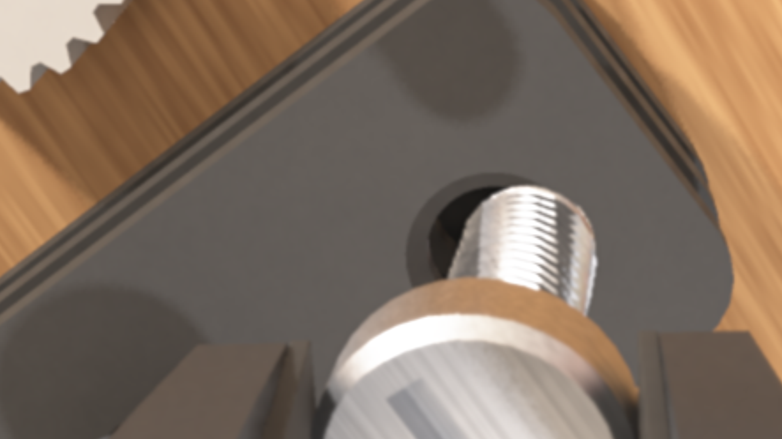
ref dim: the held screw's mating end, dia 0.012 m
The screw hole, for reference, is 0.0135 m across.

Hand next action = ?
Tilt the held screw's back end 6° right, pivoting on its tip. Shift the held screw 3 mm left and 8 mm farther from the camera. Then slide it straight in.

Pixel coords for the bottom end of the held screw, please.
(530, 246)

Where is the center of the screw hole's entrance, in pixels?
(494, 257)

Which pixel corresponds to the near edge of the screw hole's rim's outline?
(494, 192)

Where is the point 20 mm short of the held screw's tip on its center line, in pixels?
(507, 335)

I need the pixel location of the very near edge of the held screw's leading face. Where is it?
(531, 185)

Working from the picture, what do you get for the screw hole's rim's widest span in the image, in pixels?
137

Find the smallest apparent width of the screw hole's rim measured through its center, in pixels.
128

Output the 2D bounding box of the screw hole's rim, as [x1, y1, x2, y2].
[426, 192, 562, 321]

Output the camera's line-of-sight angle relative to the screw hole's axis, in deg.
19

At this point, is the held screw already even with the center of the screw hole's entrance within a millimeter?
no

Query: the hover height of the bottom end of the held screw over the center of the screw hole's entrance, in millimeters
19

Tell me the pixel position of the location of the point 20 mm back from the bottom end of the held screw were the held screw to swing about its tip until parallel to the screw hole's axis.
(531, 327)

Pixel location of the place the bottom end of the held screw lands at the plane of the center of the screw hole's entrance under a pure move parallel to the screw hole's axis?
(529, 182)

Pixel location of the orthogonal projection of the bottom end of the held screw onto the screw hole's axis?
(492, 327)
